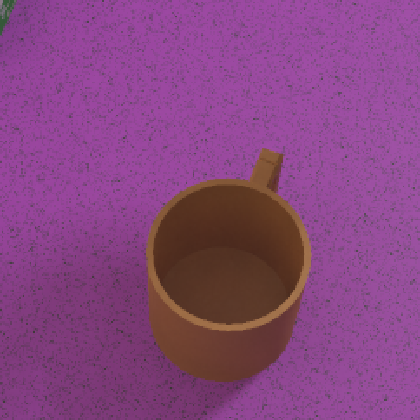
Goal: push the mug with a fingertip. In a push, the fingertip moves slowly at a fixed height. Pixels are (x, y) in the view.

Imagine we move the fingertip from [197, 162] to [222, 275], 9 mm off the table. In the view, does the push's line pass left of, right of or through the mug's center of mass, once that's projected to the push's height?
Through it

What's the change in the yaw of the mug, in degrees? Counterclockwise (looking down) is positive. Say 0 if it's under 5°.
0
